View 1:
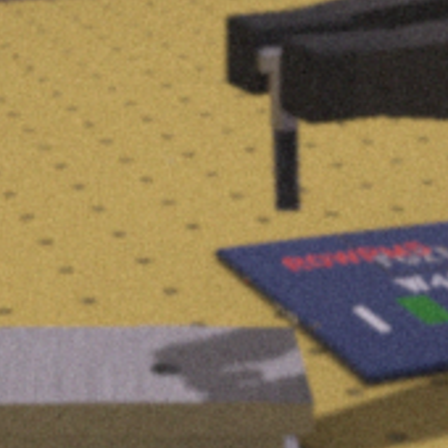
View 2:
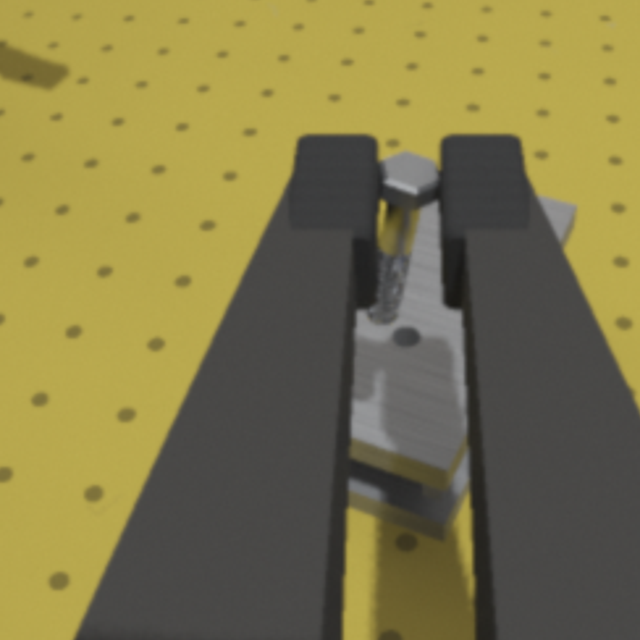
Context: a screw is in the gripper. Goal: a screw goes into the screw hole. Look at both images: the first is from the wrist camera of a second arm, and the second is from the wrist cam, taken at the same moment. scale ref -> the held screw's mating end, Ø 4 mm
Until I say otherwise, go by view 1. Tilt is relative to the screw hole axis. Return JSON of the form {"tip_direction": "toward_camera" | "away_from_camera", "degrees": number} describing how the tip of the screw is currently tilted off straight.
{"tip_direction": "toward_camera", "degrees": 8}
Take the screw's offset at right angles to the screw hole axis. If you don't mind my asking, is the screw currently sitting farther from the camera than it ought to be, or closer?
farther
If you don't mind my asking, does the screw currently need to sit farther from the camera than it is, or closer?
closer
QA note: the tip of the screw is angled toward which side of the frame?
Right
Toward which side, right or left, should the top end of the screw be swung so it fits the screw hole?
right
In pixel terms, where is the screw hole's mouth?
(165, 369)
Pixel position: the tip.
(287, 209)
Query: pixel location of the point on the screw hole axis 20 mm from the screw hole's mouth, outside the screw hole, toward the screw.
(166, 237)
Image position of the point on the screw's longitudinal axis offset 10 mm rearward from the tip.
(285, 138)
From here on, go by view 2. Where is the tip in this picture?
(381, 314)
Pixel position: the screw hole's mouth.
(406, 336)
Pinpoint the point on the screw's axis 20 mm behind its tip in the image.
(407, 185)
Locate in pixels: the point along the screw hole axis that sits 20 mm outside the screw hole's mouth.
(405, 235)
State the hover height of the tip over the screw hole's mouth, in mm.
22.6 mm
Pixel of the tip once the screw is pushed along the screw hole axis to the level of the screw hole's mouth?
(385, 429)
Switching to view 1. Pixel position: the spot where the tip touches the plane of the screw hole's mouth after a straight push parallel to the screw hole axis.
(280, 356)
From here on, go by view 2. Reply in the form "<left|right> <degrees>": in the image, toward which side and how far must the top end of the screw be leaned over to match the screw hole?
left 9
